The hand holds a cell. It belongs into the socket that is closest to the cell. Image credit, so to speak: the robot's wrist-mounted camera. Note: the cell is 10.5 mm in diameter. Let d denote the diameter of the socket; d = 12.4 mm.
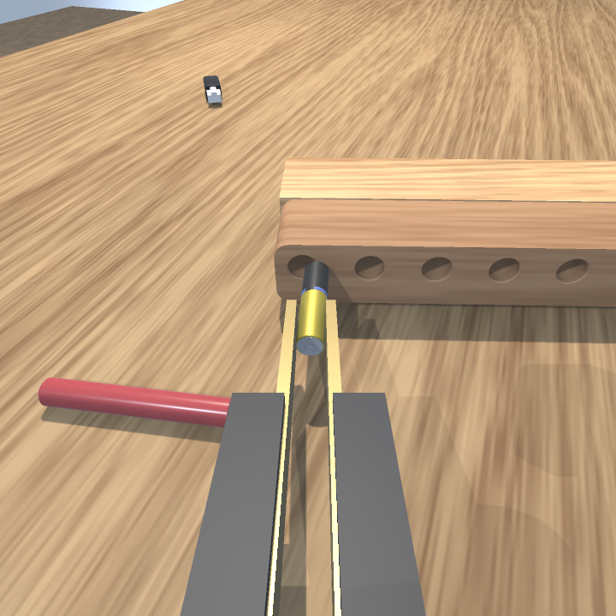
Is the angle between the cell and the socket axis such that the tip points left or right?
right
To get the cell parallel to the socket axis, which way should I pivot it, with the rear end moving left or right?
right
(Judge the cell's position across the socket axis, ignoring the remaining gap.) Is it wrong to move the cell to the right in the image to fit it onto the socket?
Yes
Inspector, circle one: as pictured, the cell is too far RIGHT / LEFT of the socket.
Right
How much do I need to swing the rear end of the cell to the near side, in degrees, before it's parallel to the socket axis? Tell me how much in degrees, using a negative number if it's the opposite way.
0
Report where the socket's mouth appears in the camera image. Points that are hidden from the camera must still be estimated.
(302, 267)
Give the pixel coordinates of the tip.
(316, 270)
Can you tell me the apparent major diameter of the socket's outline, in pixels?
29
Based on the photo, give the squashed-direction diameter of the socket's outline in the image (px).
23
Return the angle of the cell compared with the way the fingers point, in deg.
11
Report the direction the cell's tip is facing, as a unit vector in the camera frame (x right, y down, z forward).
[0.05, -0.67, 0.74]
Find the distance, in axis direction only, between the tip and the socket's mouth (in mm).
3
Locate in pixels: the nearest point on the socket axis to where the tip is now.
(302, 271)
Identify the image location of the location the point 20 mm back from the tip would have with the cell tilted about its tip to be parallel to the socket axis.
(315, 301)
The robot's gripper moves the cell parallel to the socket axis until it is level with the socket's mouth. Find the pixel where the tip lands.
(316, 266)
